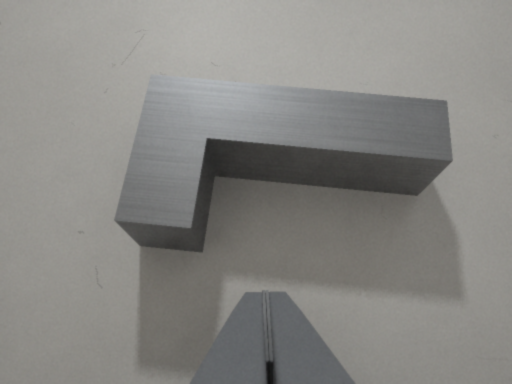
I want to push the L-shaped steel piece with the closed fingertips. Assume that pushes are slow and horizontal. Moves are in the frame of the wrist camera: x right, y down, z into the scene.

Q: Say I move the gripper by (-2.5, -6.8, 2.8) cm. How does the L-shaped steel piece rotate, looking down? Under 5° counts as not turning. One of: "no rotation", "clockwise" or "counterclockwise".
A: clockwise

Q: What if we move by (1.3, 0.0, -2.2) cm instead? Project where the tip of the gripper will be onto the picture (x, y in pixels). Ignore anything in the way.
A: (309, 326)

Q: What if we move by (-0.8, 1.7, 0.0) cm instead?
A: (243, 352)

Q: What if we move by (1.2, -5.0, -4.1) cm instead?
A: (311, 162)

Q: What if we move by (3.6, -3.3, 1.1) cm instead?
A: (354, 215)

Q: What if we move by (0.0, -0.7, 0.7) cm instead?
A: (264, 282)
